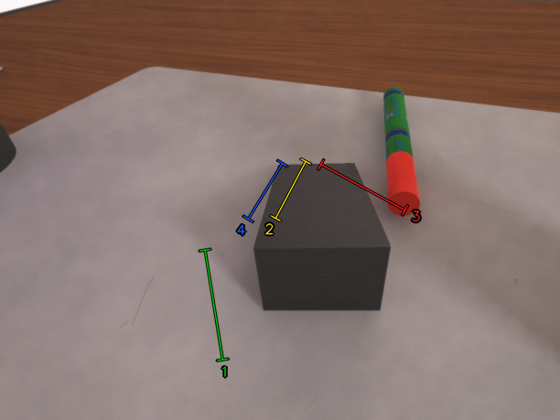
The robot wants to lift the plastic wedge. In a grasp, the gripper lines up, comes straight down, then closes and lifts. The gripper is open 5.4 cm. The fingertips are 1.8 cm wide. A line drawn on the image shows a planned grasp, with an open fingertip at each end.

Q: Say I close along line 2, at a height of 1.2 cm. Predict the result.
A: A finger hits the plastic wedge on the way in.
